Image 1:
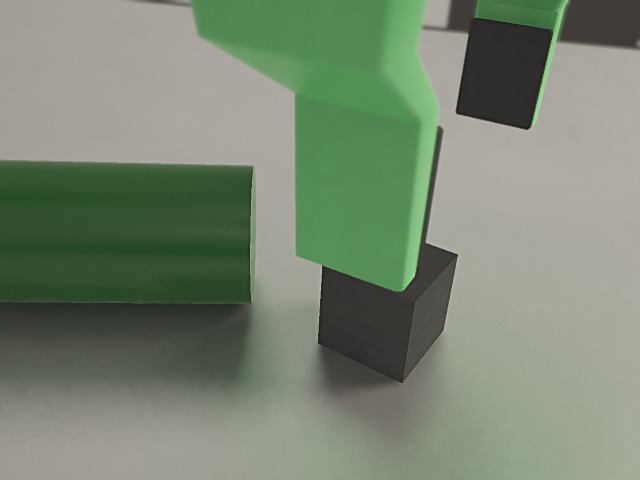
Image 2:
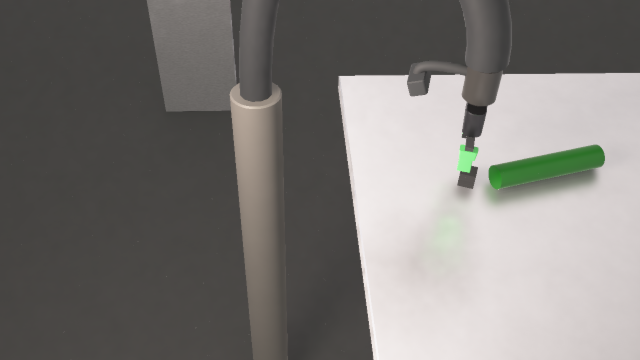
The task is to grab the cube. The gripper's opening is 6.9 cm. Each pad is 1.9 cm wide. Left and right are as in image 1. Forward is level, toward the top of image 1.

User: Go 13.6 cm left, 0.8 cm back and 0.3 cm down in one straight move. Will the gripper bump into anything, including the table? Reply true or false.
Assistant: false
